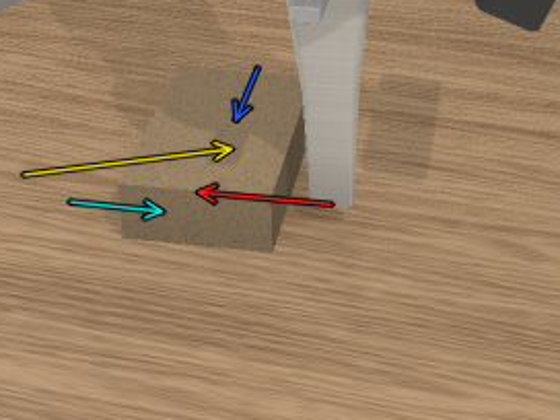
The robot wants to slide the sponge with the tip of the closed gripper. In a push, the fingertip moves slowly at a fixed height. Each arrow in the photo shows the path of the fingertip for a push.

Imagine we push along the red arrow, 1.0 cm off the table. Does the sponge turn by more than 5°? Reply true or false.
true
